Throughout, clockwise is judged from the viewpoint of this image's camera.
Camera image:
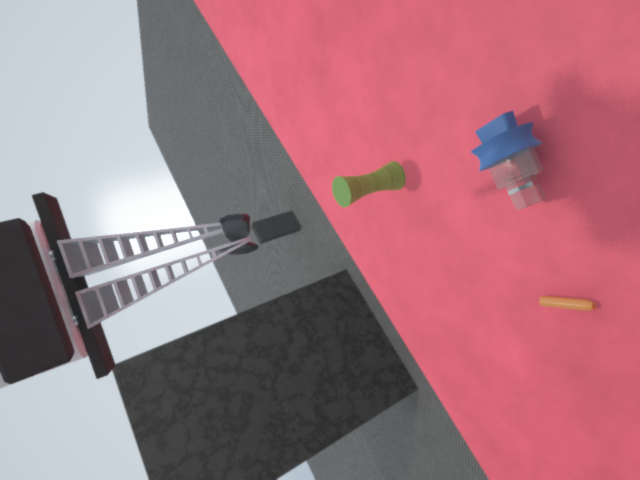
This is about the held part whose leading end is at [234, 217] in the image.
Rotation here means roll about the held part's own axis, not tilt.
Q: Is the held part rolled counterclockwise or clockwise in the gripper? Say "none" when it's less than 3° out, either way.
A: Clockwise
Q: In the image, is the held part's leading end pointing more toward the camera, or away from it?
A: Toward
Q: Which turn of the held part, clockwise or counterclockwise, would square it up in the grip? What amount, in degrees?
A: Counterclockwise, 13.6°
